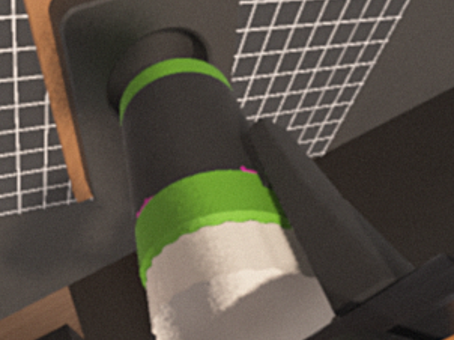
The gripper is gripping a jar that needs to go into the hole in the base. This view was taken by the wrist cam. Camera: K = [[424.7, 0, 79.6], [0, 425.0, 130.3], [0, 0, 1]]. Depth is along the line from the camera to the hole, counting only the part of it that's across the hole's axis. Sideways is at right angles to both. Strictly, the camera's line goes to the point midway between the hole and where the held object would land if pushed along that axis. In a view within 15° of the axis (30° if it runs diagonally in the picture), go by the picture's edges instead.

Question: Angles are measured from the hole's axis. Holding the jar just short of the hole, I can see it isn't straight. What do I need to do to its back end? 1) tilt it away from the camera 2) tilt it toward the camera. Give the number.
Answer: 1
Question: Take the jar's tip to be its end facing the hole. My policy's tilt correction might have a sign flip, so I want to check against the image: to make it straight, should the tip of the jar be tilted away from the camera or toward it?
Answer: The tip should be tilted toward the camera.
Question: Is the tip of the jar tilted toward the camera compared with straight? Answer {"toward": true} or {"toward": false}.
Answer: {"toward": false}
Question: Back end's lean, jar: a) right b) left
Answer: b
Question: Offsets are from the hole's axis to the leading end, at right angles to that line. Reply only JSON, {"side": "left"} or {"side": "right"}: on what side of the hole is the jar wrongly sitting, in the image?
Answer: {"side": "left"}
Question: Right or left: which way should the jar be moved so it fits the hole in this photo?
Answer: right
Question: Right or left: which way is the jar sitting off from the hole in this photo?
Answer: left
